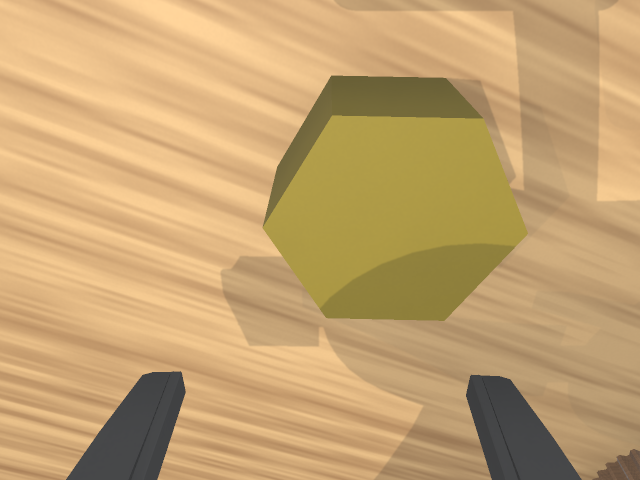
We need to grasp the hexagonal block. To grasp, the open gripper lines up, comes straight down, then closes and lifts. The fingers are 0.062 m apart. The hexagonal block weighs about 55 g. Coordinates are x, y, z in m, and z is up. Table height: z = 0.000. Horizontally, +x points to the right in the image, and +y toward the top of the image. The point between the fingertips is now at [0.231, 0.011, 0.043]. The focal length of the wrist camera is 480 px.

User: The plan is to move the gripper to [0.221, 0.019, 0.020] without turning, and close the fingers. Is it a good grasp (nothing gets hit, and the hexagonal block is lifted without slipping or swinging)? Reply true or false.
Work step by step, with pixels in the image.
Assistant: Open fingertips: [166, 285] and [411, 288]
Their height above the table: 0.020 m
Way in: a finger hits the hexagonal block at [423, 310].
Answer: false

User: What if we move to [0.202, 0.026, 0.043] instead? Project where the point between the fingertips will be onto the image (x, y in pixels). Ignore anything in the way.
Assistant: [183, 328]
